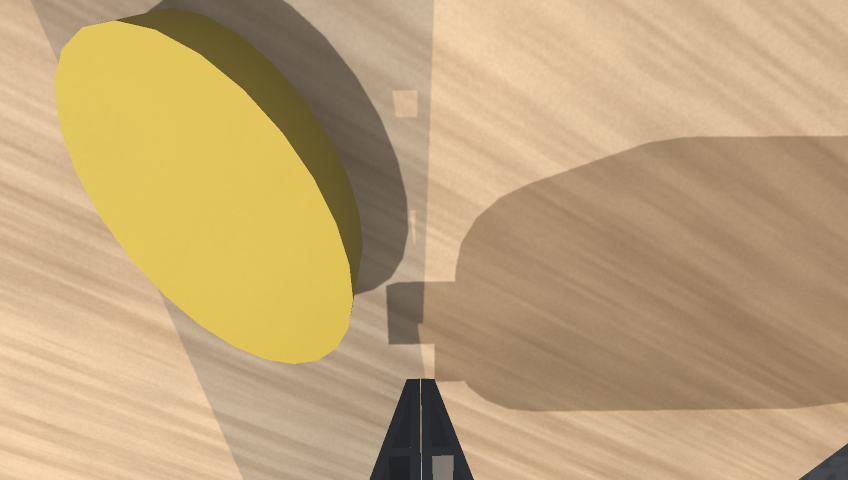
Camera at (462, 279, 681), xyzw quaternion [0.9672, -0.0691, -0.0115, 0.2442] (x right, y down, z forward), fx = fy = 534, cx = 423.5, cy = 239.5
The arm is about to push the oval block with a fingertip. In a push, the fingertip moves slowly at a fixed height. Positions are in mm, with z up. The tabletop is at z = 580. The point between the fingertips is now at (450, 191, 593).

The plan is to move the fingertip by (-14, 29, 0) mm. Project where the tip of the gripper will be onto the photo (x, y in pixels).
(328, 304)

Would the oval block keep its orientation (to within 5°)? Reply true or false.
true

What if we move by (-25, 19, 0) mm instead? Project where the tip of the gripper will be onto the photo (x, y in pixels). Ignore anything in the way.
(289, 349)

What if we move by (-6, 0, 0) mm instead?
(394, 406)
